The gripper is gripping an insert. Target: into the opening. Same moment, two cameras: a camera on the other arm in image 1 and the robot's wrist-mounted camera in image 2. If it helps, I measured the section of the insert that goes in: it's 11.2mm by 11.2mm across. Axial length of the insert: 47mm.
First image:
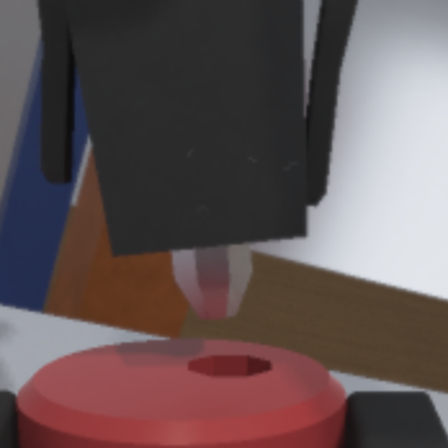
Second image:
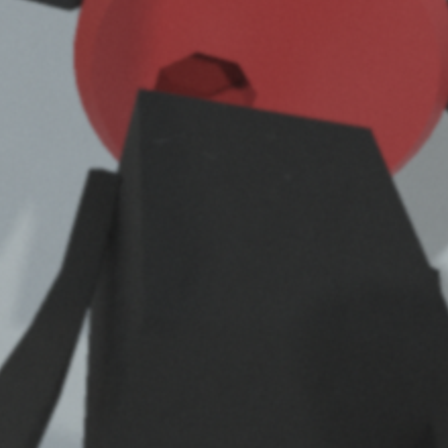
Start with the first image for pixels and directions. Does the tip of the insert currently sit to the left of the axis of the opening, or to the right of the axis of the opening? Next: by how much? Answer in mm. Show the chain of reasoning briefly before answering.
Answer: Tip at [217, 315], opening at [229, 365]
Gap along the axis ≈ 7.7 mm
Pushed straight in, it lands at [217, 365]
Its miss has a component of 11.8 px to the left
Scale that way ≈ 6.64 px/mm
Offset = 11.8 / 6.64 = 1.8 mm
Answer: Left, 1.8 mm
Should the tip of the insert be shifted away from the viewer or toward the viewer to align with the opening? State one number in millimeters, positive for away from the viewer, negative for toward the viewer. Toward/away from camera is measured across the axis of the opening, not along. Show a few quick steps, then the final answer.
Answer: The first image: tip at [217, 315], opening at [229, 365]
The second image: tip at [217, 136], opening at [203, 98]
Let g be the gap along the axis, d the offset away from the first image's camera, and s the offset to the right in the first image
s ≈ -1.8 mm
In the first image it looks 7.4 mm out along the axis: 0.96 g + 0.26 d = 7.4
In the second image it looks 4.5 mm out along the axis: 0.54 g + 0.81 d - 0.22 s = 4.5
Solving: g = 7.7 mm, d = -0.1 mm
Answer: 0.1
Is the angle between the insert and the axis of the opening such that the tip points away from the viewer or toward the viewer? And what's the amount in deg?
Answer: Toward, 1°
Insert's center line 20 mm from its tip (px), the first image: [203, 176]
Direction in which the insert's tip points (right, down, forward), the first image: [0.10, 0.94, 0.32]
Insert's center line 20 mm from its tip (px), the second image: [235, 247]
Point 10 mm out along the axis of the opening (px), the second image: [202, 145]
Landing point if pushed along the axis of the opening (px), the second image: [217, 101]
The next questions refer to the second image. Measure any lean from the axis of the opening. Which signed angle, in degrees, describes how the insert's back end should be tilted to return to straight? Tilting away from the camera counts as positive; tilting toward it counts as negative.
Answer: -2°
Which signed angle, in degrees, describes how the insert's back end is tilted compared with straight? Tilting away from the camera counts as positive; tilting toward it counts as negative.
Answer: +2°
